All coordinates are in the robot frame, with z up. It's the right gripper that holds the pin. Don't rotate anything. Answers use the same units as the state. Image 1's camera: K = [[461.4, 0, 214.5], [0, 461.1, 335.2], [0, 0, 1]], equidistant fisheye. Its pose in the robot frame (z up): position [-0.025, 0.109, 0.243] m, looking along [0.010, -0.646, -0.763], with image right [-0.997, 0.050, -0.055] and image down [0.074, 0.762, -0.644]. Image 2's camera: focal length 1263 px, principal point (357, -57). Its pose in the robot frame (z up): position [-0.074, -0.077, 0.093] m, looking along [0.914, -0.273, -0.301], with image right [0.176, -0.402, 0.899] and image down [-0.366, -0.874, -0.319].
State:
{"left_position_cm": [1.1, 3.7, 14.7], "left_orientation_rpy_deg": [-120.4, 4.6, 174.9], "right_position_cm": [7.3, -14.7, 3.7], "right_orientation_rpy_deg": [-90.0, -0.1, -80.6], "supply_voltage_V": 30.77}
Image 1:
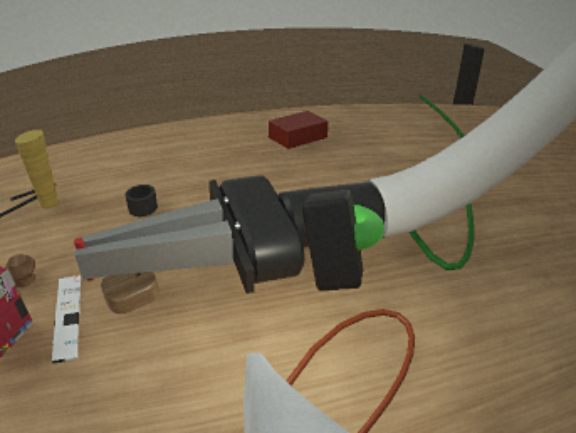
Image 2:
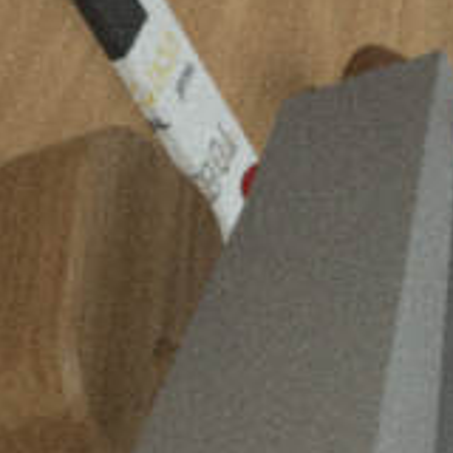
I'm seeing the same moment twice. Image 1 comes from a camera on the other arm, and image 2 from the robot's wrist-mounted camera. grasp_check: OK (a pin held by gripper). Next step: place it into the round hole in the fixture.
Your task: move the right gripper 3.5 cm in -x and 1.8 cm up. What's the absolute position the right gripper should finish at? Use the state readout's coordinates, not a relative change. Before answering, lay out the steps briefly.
Now at [7.3, -14.7, 3.7]
Move by [-3.5, 0.0, 1.8]
x: 7.3 - 3.5 = 3.8
y: -14.7 + 0.0 = -14.7
z: 3.7 + 1.8 = 5.5
Final answer: [3.8, -14.7, 5.5]
